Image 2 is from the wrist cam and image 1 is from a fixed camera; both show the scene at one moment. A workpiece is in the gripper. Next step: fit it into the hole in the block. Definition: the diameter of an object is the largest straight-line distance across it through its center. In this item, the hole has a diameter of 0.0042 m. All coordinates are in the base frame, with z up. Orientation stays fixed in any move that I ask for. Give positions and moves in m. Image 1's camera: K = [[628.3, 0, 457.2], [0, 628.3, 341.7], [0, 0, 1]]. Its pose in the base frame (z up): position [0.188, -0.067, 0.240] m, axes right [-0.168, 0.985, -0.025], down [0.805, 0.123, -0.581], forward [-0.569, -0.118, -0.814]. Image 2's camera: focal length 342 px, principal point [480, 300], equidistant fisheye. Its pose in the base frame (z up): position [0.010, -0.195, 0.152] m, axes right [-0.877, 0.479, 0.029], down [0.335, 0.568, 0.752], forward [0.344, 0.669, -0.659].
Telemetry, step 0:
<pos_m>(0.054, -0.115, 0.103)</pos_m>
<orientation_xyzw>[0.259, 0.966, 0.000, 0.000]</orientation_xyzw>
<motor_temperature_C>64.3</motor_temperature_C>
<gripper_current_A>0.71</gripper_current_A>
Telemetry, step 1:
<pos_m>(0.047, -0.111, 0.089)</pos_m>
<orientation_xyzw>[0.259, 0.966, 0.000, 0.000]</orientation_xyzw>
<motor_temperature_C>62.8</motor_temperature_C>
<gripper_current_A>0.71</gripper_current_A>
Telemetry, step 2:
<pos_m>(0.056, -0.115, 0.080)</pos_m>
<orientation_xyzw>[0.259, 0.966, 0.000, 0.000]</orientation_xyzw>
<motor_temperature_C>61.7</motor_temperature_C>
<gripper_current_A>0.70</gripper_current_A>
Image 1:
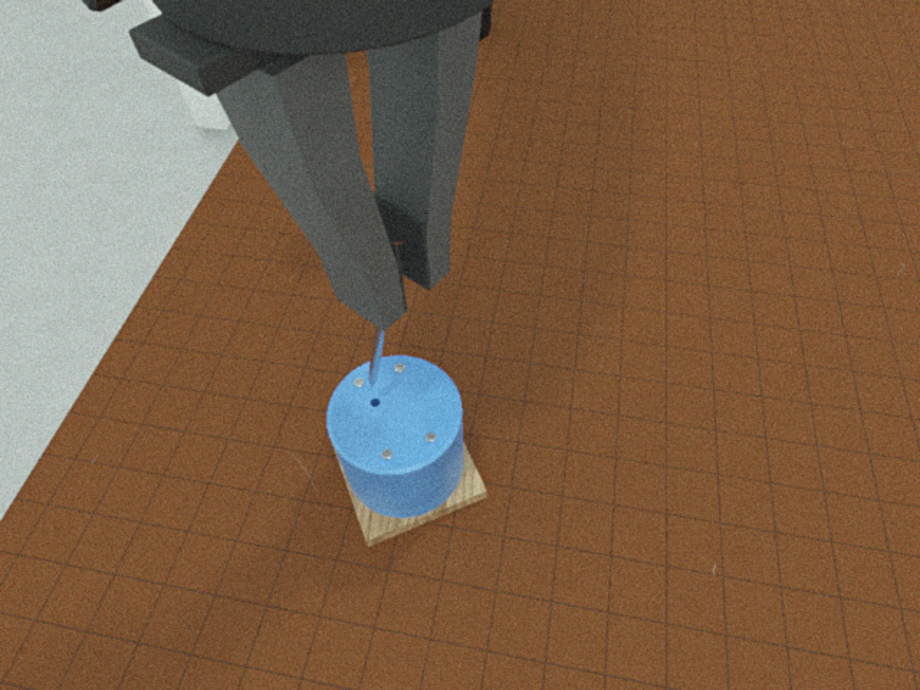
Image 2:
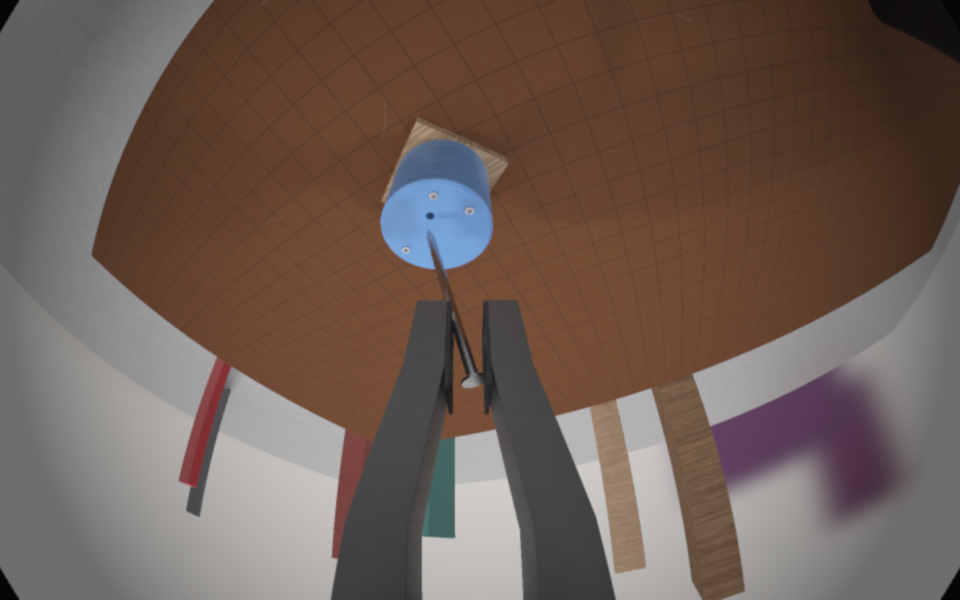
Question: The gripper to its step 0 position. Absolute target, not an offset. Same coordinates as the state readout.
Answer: (0.054, -0.115, 0.103)
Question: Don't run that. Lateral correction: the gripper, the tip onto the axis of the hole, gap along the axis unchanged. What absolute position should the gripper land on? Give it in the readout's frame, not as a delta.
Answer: (0.056, -0.115, 0.080)
